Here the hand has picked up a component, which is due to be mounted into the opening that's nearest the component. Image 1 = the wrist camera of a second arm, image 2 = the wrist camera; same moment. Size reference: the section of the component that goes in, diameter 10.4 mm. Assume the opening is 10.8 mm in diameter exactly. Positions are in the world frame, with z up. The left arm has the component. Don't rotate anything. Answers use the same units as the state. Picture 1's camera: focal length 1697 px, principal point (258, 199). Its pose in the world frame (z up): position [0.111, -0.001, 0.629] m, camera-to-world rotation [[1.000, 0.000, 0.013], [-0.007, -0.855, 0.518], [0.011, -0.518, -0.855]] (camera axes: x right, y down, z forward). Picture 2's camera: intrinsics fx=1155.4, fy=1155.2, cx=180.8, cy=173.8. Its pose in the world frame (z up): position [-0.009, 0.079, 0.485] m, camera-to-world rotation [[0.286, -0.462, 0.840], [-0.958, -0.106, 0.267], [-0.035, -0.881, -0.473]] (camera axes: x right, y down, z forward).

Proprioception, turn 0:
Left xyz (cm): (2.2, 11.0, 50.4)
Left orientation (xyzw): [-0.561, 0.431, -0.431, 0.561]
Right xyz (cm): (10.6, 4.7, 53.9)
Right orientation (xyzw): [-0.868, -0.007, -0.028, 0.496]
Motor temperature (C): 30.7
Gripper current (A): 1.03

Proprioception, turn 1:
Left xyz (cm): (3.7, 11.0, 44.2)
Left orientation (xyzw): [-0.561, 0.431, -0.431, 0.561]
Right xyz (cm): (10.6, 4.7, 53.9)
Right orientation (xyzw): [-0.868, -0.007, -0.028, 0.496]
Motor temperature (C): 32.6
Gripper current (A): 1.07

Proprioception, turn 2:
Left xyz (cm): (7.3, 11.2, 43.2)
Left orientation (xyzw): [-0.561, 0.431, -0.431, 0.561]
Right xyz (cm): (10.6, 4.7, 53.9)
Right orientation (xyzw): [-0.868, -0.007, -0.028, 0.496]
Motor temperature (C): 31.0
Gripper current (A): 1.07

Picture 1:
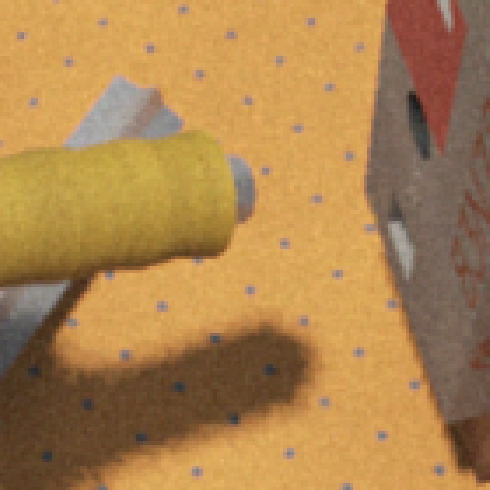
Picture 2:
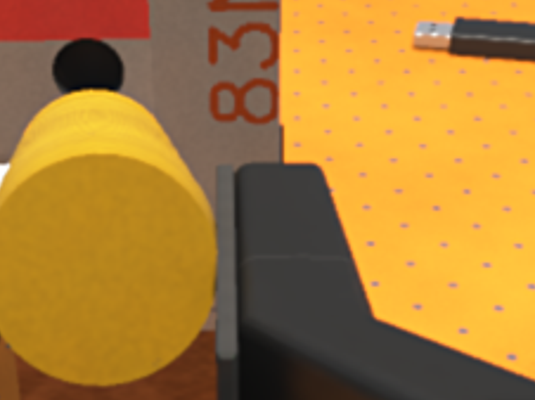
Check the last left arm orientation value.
[-0.561, 0.431, -0.431, 0.561]

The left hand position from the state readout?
(7.3, 11.2, 43.2)
